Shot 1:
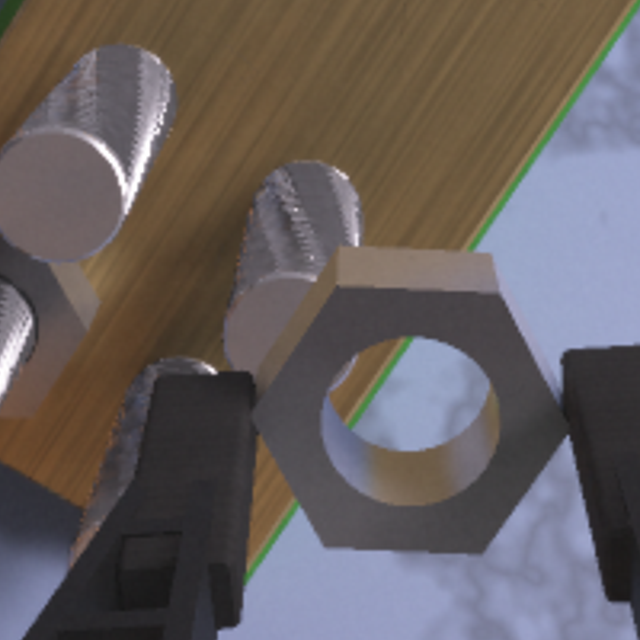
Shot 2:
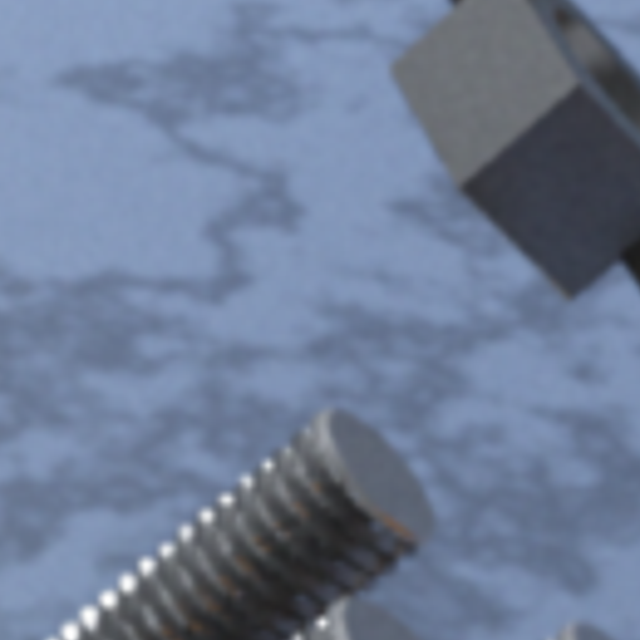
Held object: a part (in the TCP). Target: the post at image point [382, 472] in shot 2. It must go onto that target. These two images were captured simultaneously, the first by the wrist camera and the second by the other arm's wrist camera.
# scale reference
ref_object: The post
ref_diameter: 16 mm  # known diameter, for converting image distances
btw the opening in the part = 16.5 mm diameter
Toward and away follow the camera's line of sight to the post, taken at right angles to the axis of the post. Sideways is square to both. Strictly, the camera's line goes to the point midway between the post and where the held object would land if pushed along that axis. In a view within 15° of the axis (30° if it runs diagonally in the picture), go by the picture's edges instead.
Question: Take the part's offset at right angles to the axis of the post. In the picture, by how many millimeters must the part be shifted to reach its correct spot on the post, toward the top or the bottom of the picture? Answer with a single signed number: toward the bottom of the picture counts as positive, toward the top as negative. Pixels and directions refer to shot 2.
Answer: +13.1 mm
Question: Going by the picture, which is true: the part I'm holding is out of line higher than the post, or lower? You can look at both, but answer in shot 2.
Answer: higher
